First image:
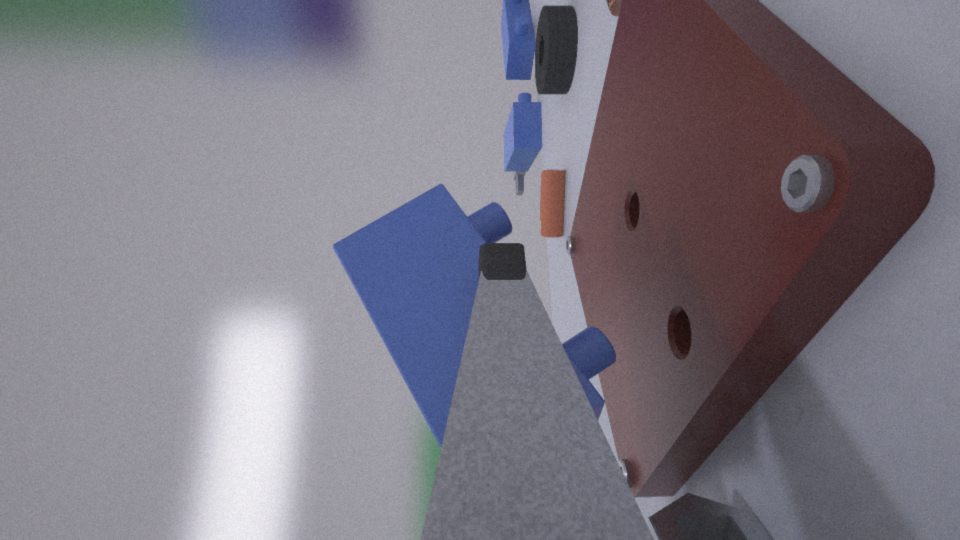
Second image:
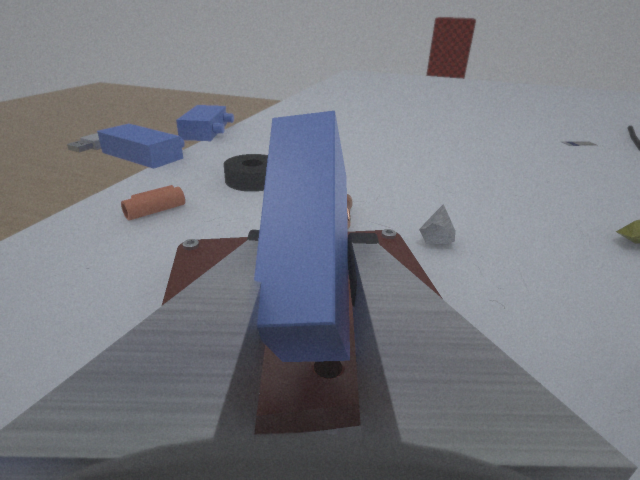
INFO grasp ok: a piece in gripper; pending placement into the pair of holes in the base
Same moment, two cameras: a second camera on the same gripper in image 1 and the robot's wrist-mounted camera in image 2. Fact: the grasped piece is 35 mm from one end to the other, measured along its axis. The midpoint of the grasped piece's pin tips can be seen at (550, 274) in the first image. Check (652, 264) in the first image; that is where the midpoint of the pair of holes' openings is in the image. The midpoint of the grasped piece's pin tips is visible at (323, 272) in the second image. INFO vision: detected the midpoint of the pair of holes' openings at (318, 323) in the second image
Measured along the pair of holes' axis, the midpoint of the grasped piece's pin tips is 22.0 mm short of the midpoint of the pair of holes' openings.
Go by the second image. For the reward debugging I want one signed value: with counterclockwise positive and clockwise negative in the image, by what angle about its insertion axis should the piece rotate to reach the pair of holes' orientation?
12°
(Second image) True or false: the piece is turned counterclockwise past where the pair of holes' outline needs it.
False
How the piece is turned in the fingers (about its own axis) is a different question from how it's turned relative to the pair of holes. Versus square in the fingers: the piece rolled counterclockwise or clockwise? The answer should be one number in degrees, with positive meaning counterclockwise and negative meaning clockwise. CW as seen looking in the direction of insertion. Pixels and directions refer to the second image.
0
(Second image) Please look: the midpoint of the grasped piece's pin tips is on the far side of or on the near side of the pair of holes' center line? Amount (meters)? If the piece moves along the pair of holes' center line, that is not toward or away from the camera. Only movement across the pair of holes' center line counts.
Near side, 0.003 m
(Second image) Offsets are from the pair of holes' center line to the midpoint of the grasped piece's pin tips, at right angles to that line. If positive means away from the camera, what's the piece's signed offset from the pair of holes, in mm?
-3 mm
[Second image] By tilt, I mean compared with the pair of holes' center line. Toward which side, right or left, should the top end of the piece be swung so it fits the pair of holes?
right
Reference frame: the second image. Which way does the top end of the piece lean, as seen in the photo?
Left
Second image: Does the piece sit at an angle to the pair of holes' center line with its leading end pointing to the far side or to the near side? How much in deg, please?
Far side, 29°
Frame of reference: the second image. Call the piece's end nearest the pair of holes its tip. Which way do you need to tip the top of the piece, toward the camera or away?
away
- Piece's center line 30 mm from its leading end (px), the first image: (422, 353)
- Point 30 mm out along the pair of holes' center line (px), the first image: (509, 266)
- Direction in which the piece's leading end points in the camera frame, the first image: [0.85, -0.51, 0.14]
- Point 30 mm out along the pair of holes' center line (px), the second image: (321, 244)
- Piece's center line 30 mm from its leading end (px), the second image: (302, 214)
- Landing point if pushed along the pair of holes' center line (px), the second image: (321, 329)
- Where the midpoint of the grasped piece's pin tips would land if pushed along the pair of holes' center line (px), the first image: (656, 273)
